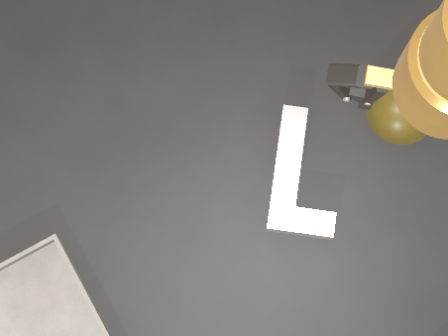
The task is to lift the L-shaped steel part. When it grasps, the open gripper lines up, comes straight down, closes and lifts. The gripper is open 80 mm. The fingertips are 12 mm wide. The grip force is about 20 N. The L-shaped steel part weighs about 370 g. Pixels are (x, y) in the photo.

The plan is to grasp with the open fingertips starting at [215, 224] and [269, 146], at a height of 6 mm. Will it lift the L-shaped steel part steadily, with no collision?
No
